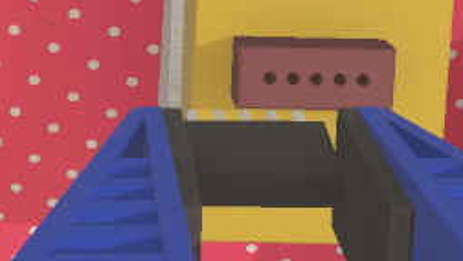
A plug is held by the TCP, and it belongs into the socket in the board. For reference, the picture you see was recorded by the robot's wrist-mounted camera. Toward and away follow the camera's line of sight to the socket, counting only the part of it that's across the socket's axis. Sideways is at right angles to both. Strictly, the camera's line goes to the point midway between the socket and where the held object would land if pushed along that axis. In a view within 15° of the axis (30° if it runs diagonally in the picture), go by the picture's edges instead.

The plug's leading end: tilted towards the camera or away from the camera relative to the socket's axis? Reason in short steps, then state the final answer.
If it were straight, the plug would be seen about 17° from end-on
It's seen about 24° from end-on
Its back end leans 24 - 17 = 7° away from the camera, so its leading end points towards the camera
=> Towards
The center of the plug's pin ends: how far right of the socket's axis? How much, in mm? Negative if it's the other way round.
-11.1
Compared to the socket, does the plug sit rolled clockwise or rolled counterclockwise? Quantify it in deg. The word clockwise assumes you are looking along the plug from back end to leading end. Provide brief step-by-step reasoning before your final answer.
Across its leading end, its midline runs from (187, 113) to (302, 114)
Matched to the socket, that would run from (187, 112) to (302, 116)
So it's rolled about 1° counterclockwise
=> 1° counterclockwise
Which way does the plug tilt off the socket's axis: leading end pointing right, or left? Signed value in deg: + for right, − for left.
5
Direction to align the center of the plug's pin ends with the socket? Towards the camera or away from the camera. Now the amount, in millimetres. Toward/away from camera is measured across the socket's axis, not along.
7.7 mm away
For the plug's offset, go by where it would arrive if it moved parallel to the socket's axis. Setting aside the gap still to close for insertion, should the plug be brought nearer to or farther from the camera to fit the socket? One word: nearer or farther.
farther
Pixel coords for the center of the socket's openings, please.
(316, 79)
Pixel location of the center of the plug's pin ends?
(244, 114)
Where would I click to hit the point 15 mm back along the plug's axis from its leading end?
(256, 164)
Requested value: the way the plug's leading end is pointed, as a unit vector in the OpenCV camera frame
[0.02, -0.32, 0.95]
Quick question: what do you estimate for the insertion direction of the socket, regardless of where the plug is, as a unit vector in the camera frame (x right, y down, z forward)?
[0.00, -0.18, 0.98]
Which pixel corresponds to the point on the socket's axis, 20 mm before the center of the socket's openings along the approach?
(342, 116)
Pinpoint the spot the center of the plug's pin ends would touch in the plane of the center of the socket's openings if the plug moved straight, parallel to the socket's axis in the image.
(226, 74)
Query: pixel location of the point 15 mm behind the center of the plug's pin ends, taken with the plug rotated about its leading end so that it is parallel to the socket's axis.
(260, 148)
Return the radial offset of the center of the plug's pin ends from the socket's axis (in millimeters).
13.5
